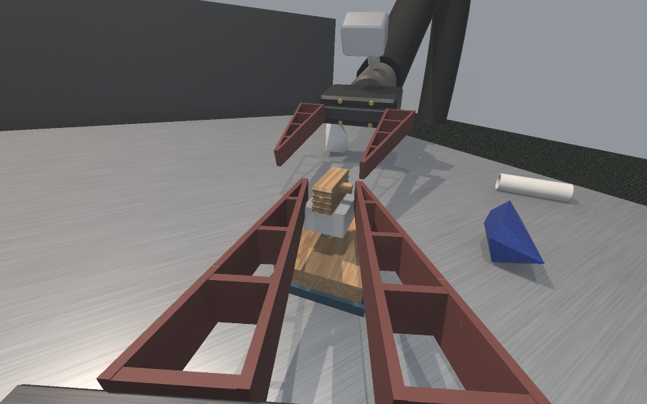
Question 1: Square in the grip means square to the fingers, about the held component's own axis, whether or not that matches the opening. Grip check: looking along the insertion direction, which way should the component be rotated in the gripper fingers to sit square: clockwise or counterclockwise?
Counterclockwise
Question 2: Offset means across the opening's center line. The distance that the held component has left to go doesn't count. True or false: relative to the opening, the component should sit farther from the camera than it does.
True
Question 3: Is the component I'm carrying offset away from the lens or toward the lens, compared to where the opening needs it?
It's offset toward the lens.
